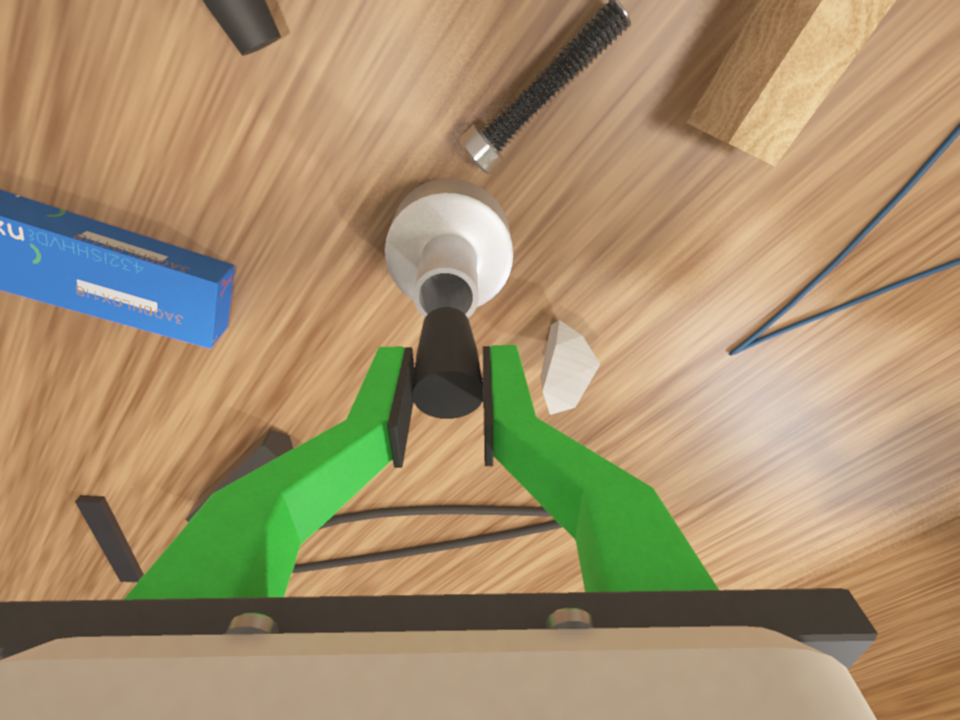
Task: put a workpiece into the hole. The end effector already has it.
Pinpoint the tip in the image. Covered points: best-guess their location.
(446, 325)
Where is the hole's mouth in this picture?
(446, 297)
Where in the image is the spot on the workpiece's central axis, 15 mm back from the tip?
(447, 364)
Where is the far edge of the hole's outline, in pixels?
(444, 320)
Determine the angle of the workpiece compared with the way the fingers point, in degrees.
10
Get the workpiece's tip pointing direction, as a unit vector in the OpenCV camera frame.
[-0.08, -0.68, 0.73]
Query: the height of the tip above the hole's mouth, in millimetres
18.7
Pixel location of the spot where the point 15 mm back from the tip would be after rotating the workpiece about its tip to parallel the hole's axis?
(443, 357)
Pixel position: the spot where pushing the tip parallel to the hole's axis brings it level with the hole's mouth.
(448, 292)
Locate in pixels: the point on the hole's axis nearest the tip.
(443, 330)
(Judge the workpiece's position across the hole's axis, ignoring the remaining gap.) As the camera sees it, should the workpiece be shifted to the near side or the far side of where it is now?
the far side
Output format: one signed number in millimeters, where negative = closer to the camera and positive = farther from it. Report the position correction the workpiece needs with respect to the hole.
1.7
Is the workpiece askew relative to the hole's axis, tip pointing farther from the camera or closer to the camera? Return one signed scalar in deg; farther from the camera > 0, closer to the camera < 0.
-7
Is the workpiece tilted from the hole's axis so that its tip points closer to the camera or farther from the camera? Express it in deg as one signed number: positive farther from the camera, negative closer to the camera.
-7
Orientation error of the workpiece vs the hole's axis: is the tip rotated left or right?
Left
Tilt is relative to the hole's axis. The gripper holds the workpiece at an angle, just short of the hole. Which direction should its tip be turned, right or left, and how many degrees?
Right, 4 degrees
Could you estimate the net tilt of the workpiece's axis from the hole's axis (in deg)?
8
